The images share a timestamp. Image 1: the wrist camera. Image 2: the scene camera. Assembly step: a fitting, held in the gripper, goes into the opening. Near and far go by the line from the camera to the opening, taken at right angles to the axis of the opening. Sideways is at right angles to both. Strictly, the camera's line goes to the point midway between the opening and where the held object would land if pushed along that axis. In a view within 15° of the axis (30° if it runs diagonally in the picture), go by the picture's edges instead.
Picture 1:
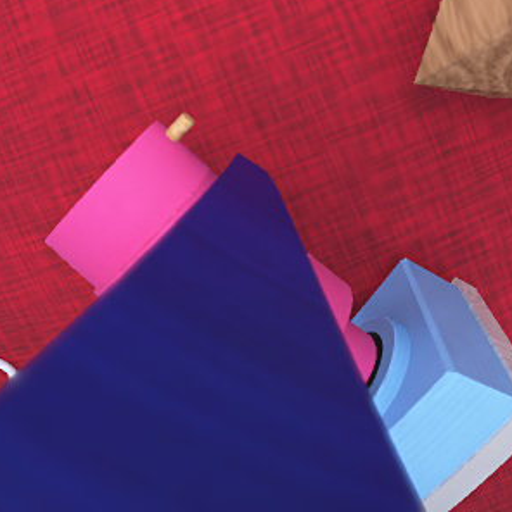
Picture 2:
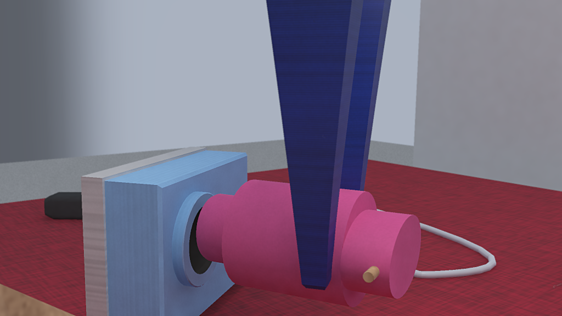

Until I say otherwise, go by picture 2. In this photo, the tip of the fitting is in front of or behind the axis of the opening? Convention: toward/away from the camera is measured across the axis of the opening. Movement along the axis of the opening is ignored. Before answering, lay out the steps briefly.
Picture 2: tip at (214, 226), opening at (204, 239)
Picture 1: tip at (339, 377), opening at (350, 375)
Let g be the gap along the axis, d the offset away from picture 2's camera, and s the offset downward in picture 2
s ≈ -5.1 mm
In picture 2 it looks 3.1 mm out along the axis: 0.92 g + 0.4 d = 3.1
In picture 1 it looks 1.4 mm across the axis (down is positive): 0.69 d - 0.72 s = 1.4
Solving: g = 4.8 mm, d = -3.3 mm
Final answer: in front

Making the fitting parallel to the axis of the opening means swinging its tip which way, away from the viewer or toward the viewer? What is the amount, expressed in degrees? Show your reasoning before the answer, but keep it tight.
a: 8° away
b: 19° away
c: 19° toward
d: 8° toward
Tip at (214, 226)
50 mm back along its center line: (339, 245)
If it were straight, that would be at (345, 239)
The difference has a component of 3.8 px toward the viewer
At about 0.54 px/mm, that's 3.8 / 0.54 = 7.0 mm
Its tail end leans asin(7.0 / 50) = 8° that way, so its tip points away from the viewer
Final answer: d

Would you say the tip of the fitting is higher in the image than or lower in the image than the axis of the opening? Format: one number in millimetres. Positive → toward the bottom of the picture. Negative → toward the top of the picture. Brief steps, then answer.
Tip at (214, 226), opening at (204, 239)
Gap along the axis ≈ 4.8 mm
Pushed straight in, it lands at (202, 225)
Its miss has a component of 13.4 px toward the top of the picture
Scale that way ≈ 2.66 px/mm
Offset = 13.4 / 2.66 = 5.0 mm
Final answer: -5.0

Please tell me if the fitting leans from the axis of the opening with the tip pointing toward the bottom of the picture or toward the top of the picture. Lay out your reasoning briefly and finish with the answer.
Tip at (214, 226)
50 mm back along its center line: (339, 245)
If it were straight, that would be at (345, 239)
The difference has a component of 6.7 px toward the bottom of the picture
At about 2.92 px/mm, that's 6.7 / 2.92 = 2.3 mm
Its tail end leans asin(2.3 / 50) = 3° that way, so its tip points toward the top of the picture
Final answer: up
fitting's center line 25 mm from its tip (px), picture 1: (260, 320)
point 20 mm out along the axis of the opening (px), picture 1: (283, 341)
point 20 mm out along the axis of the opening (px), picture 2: (253, 244)
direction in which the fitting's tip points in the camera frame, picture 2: [-0.90, -0.08, 0.43]
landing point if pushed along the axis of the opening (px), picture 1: (355, 385)
